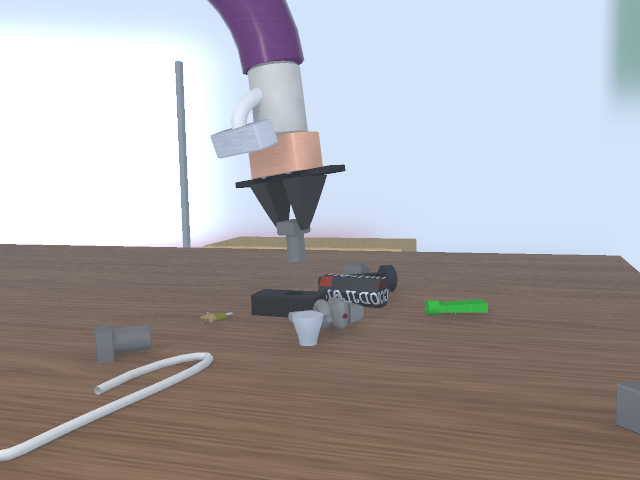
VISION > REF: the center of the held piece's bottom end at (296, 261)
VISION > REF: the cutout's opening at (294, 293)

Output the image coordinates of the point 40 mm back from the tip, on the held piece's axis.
(292, 221)

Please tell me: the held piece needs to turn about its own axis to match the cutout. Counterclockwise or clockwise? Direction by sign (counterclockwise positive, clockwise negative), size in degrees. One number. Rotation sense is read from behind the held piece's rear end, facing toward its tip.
22

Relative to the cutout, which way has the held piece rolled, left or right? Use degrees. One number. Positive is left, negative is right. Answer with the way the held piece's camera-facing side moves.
22

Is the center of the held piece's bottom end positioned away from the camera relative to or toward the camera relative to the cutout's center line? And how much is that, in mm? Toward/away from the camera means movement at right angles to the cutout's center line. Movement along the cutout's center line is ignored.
Can't tell exactly from this view: somewhere between 1.0 mm toward and 20.0 mm away. I'd look again from closer, or from another side.

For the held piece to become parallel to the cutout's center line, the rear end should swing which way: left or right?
Right

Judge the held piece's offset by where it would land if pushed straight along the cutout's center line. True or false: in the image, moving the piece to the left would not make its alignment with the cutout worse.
True

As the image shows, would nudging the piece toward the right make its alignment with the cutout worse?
Yes

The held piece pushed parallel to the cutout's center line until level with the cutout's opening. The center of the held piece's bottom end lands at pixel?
(297, 291)

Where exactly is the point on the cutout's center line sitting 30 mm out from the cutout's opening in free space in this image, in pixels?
(293, 262)

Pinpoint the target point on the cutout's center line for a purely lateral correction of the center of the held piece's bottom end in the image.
(293, 263)

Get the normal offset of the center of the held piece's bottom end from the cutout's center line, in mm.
9.4 mm
